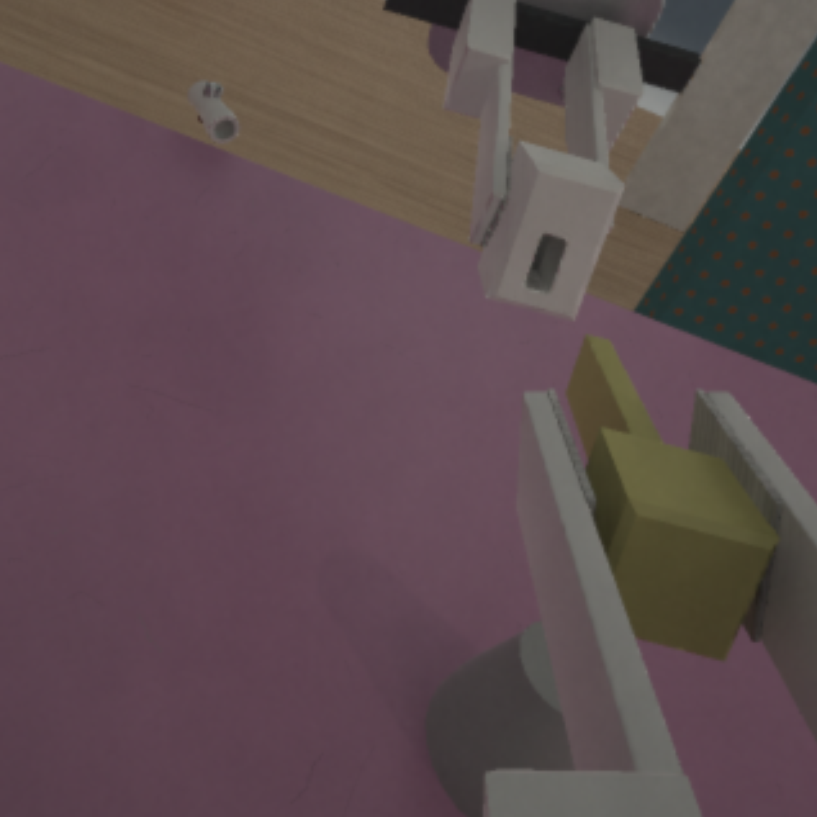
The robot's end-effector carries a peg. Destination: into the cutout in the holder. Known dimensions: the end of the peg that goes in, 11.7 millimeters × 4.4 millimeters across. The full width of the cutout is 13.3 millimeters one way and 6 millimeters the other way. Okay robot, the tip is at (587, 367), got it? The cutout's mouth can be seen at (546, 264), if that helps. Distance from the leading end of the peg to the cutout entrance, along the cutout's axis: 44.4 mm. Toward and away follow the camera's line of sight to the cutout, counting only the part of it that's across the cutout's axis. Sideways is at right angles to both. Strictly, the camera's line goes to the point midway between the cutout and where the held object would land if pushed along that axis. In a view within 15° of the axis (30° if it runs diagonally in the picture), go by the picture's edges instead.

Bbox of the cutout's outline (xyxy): [523, 233, 568, 294]
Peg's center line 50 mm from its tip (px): (672, 570)
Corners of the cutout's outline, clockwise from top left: (542, 233), (568, 240), (549, 294), (523, 287)
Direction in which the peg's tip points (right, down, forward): [0.07, -0.24, 0.97]
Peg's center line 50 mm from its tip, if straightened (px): (690, 586)
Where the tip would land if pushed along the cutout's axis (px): (542, 272)

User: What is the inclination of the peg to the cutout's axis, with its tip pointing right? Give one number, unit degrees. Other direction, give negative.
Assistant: 1

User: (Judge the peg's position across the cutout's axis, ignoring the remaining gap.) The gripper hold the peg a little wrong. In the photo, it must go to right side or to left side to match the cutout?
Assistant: Right side

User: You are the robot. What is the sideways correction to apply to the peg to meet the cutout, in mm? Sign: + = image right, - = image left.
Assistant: +1.4 mm

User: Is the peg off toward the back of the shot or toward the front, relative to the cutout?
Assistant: Toward the back

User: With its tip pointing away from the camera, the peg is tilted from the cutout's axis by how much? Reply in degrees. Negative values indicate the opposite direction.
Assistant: 3

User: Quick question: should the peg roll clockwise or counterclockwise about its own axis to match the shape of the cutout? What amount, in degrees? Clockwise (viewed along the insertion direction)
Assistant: Clockwise, 1°

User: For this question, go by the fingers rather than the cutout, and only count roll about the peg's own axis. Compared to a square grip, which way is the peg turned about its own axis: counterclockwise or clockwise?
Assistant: Clockwise
